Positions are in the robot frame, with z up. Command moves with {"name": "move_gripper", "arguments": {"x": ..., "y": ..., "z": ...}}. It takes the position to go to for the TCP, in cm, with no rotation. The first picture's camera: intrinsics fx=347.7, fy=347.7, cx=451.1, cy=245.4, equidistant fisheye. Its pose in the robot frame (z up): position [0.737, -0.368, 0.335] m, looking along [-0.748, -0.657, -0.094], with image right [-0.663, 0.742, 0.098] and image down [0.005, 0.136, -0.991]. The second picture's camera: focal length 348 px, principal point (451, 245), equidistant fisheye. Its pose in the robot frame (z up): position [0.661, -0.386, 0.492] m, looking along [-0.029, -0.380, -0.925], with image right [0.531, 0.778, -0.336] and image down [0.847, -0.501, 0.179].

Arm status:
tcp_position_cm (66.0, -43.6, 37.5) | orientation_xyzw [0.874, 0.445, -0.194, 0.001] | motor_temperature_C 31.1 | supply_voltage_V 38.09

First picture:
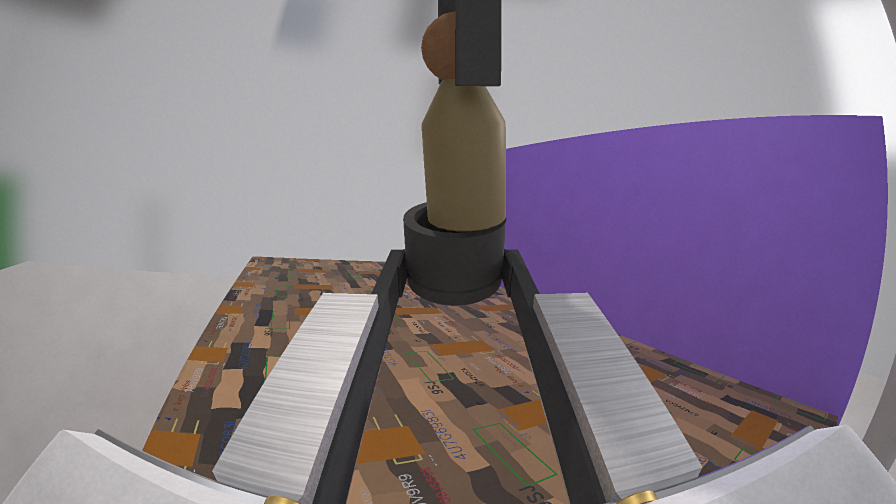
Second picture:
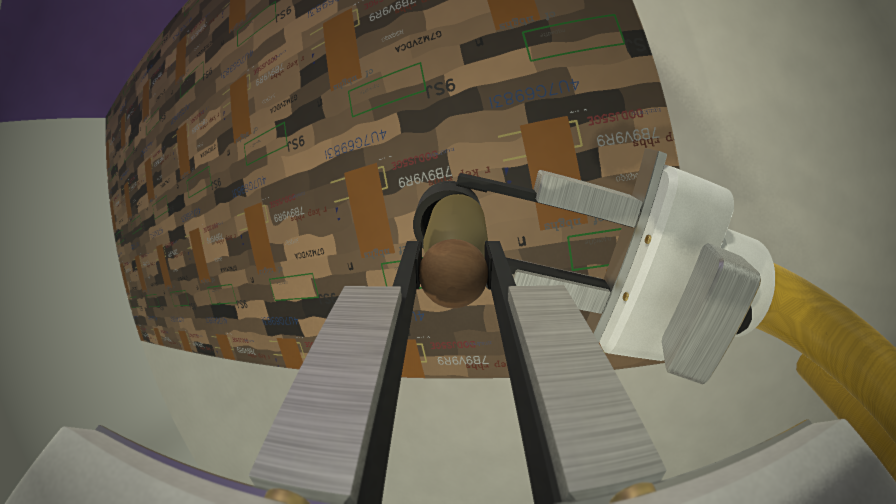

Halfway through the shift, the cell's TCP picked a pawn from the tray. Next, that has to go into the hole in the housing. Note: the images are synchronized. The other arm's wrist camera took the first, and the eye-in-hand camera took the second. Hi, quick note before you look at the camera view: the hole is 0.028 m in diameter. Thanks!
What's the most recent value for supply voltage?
38.09 V
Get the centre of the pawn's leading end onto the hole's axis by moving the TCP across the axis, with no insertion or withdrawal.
{"name": "move_gripper", "arguments": {"x": 66.0, "y": -44.1, "z": 37.6}}
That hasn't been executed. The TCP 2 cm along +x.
{"name": "move_gripper", "arguments": {"x": 68.0, "y": -43.6, "z": 37.5}}
